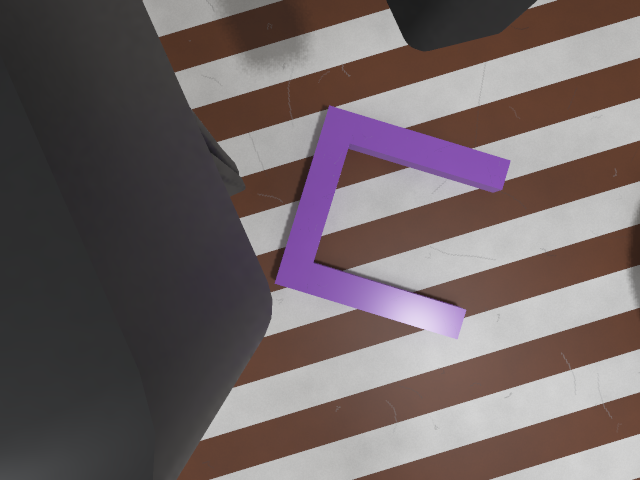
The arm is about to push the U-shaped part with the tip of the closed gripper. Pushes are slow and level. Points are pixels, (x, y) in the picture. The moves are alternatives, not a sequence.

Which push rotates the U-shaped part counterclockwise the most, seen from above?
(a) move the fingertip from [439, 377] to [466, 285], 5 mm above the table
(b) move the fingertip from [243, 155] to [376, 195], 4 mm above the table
(a)

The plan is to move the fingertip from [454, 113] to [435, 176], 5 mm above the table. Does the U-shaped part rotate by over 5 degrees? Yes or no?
Yes

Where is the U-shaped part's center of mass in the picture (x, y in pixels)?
[372, 216]
